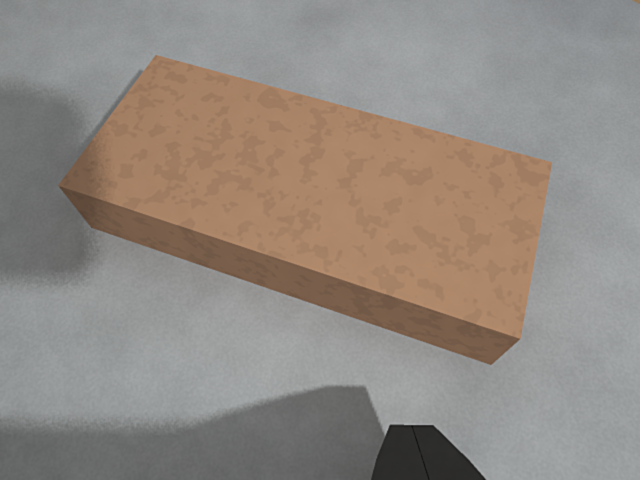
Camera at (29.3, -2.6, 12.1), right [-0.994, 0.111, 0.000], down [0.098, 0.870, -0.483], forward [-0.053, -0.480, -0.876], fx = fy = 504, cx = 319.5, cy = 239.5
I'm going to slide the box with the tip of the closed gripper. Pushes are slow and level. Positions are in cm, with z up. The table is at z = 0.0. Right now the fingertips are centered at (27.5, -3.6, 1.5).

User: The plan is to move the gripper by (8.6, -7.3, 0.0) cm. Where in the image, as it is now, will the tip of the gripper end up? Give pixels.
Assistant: (22, 180)

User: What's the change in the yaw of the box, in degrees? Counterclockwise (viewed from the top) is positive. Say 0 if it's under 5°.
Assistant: 0
